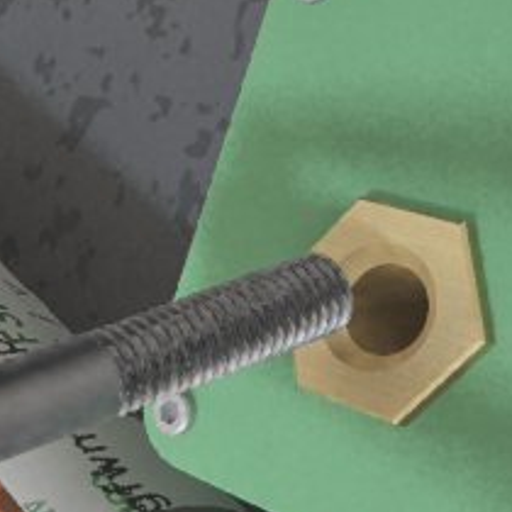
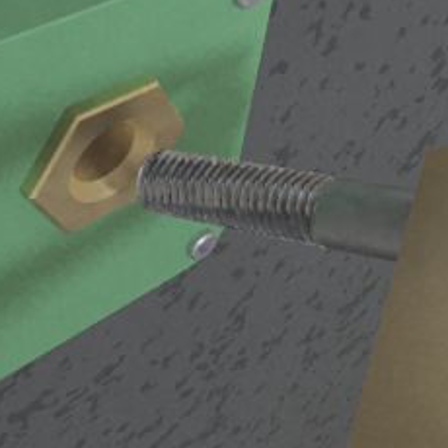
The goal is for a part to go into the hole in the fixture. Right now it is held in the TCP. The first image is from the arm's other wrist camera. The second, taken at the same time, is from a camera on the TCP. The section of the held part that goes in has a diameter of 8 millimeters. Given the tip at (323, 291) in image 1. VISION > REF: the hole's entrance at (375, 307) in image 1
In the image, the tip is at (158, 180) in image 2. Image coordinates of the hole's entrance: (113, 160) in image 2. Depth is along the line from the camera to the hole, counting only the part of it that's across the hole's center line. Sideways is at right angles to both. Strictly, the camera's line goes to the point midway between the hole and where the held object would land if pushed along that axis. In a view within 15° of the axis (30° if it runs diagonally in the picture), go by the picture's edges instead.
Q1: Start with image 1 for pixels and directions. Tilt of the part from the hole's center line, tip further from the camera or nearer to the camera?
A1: nearer
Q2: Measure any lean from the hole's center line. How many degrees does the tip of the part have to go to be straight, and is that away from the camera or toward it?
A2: 10.1°, away from the camera
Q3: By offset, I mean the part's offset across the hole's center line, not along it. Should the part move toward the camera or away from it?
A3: toward
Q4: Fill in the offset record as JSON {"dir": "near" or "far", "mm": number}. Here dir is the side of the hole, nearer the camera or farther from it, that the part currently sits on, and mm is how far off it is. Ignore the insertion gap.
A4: {"dir": "far", "mm": 2.2}
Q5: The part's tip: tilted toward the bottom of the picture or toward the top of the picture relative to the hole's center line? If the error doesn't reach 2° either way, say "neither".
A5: up
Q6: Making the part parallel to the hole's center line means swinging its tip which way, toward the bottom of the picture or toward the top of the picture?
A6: down
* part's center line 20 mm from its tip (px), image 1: (151, 355)
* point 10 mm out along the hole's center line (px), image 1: (315, 291)
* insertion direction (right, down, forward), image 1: [0.75, 0.14, 0.65]
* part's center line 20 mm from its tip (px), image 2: (291, 204)
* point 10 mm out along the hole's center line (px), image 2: (169, 211)
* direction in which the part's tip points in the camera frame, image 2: [-0.87, -0.12, 0.48]
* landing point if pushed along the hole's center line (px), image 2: (129, 153)
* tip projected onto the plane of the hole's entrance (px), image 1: (355, 300)
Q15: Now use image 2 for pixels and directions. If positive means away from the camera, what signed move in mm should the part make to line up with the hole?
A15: -1.3 mm
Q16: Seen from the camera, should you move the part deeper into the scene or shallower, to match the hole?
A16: Shallower
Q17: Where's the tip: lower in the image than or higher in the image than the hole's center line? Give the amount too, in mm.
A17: higher, 1.8 mm
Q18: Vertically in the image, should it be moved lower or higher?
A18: Lower
